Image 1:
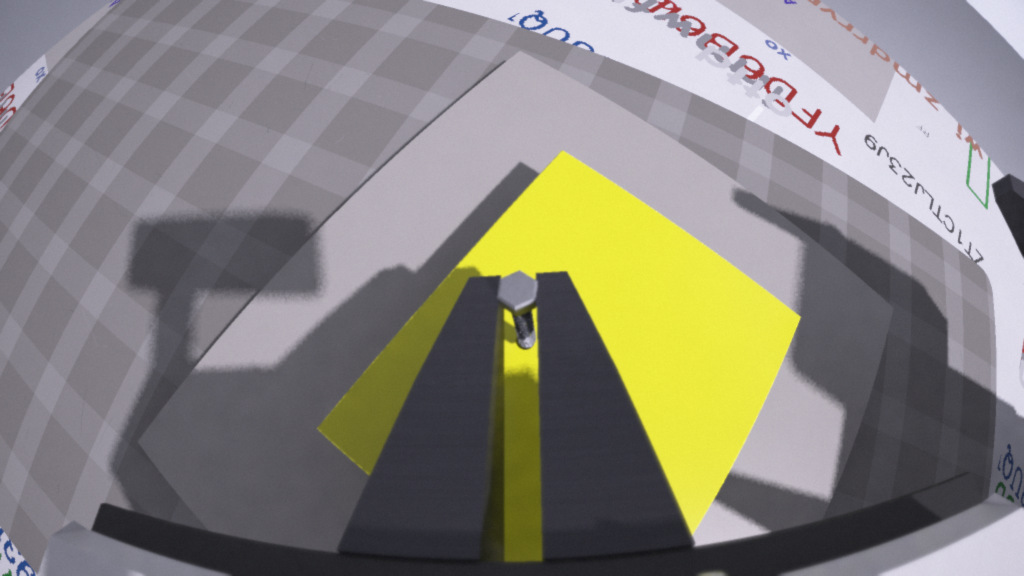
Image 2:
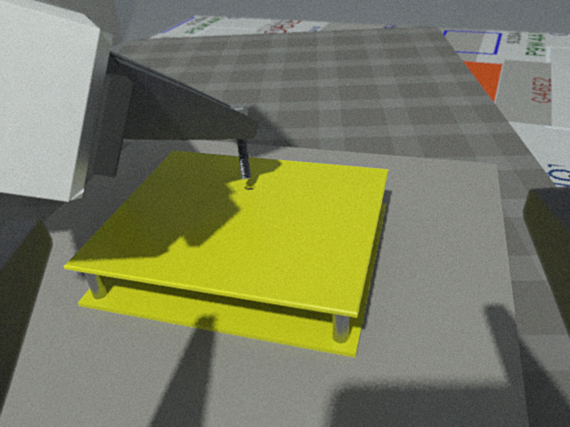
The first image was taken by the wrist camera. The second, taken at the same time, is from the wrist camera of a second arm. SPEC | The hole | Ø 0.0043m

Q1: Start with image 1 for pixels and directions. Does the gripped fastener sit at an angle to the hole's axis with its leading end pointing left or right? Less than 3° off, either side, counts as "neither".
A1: right
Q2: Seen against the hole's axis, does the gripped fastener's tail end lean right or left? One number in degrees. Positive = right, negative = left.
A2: -9
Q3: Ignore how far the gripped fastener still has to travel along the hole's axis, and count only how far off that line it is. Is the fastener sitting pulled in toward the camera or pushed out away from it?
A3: Pulled in toward the camera, 1.0 mm.
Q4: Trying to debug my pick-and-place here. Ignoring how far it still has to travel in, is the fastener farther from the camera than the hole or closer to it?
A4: Closer
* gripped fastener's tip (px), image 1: (527, 339)
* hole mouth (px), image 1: (525, 340)
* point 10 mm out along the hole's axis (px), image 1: (529, 327)
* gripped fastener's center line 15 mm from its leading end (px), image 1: (522, 315)
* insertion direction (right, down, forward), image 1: [-0.08, 0.39, 0.92]
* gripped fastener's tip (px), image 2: (246, 177)
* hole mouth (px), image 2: (249, 187)
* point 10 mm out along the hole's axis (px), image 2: (247, 164)
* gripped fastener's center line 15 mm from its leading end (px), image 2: (241, 140)
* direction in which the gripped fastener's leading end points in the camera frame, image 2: [0.10, 0.90, 0.43]
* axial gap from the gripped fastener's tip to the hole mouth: 4.6 mm
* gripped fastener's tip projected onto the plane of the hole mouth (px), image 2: (247, 187)
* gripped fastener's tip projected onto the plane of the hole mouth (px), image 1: (525, 345)
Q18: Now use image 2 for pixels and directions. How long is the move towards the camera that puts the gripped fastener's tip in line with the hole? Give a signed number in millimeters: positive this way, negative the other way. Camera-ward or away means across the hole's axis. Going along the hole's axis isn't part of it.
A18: -0.2
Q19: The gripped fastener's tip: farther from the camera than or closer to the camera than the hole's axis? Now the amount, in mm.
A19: 0.2 mm closer
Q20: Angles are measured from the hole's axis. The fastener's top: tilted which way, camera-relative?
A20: Away from the camera.
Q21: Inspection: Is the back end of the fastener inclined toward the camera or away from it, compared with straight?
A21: The back end is inclined 9° away from the camera.
